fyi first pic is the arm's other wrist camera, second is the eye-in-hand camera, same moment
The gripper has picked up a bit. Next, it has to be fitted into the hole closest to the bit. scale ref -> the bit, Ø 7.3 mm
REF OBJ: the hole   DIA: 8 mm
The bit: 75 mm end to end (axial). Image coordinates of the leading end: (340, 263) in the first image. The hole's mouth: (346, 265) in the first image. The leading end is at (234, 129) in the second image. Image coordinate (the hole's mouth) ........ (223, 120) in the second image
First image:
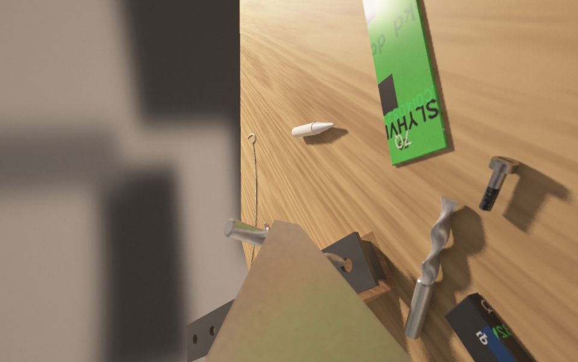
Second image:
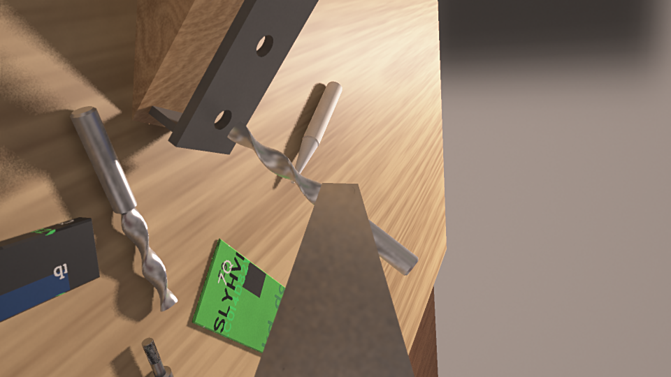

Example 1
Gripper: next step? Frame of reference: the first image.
Tilt the bit's back end 9° down in the image, pivoting on its leading end. Move the bit 0.0008 m down in the image. Then slide it straight in.
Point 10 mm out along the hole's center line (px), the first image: (335, 264)
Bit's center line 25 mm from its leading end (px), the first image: (311, 254)
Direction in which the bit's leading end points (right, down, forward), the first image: [0.69, 0.37, 0.62]
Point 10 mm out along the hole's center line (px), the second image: (243, 135)
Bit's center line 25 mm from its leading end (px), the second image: (290, 172)
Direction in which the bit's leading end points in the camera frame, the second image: [-0.78, -0.60, 0.17]
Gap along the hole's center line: 0.0053 m
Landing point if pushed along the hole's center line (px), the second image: (223, 121)
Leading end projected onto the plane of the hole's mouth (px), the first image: (346, 263)
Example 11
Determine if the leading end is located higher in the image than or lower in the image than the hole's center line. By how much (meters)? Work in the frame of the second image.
0.0002 m lower
